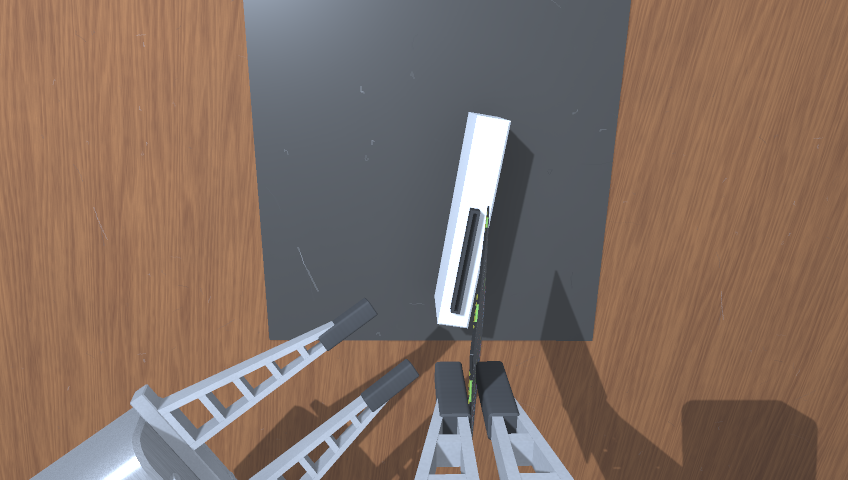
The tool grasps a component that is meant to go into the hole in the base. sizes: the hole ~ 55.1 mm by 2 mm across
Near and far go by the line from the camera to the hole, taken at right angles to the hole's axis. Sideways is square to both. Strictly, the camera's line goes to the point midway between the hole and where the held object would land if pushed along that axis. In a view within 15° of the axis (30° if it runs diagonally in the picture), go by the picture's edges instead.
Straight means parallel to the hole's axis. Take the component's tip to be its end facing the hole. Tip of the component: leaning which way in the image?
Right

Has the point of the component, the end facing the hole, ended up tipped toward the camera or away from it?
Toward the camera

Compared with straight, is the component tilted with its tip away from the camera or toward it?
It's tilted with its tip toward the camera.

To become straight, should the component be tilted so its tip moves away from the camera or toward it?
It should be tilted so its tip moves away from the camera.

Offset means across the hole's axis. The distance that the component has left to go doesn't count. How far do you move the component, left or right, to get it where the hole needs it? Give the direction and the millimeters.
9.0 mm left

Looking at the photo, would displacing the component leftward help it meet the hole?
Yes

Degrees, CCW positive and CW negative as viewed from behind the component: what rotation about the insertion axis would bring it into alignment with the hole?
-10°

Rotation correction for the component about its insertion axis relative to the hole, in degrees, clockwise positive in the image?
+10

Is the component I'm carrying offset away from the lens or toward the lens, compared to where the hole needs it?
It's offset toward the lens.

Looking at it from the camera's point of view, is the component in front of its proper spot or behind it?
front

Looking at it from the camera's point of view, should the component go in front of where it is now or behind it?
behind
